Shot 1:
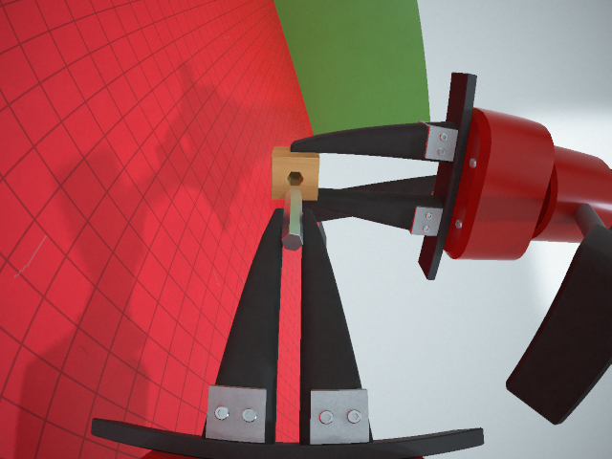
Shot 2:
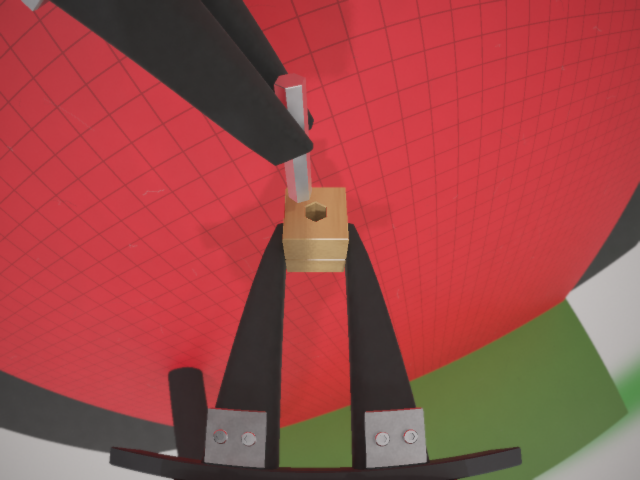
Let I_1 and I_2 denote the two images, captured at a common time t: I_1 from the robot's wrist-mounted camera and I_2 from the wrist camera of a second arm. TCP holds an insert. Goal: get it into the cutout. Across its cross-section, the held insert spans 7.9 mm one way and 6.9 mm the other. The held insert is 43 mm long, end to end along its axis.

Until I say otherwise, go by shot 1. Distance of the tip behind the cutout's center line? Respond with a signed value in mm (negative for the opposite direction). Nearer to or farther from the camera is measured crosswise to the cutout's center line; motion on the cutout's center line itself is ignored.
5.0
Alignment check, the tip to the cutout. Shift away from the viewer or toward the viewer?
toward
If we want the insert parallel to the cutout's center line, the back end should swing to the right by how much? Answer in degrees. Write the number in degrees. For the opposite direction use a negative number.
0
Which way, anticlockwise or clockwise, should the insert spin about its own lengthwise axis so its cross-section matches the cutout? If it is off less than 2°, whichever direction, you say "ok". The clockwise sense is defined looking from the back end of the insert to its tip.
anticlockwise
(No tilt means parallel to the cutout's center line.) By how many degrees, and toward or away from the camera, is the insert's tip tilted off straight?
2 degrees, toward the camera.
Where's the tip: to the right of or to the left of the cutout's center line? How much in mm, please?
left, 0.5 mm
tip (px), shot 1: (293, 195)
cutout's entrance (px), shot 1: (294, 179)
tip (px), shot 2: (300, 194)
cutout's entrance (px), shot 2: (315, 211)
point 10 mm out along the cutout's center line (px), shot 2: (315, 192)
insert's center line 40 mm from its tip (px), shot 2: (290, 89)
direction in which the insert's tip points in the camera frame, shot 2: [0.03, 0.54, 0.84]
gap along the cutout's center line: 8.9 mm
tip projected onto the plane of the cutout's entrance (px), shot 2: (301, 210)
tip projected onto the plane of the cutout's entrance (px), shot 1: (293, 188)
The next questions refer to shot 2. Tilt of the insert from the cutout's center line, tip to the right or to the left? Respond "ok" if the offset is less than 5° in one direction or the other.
ok
